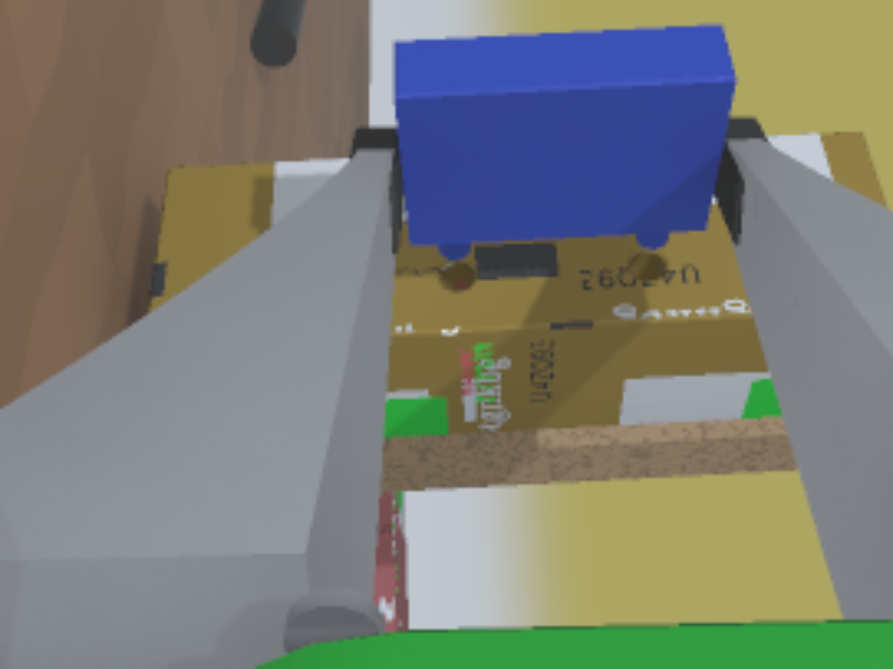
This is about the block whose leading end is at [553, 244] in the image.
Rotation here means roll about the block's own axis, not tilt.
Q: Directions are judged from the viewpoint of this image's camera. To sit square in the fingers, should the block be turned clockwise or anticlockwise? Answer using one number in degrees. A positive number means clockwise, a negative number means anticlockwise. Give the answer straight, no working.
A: 1.8
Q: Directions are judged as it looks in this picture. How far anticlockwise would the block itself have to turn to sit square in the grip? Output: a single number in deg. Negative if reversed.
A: -1.8
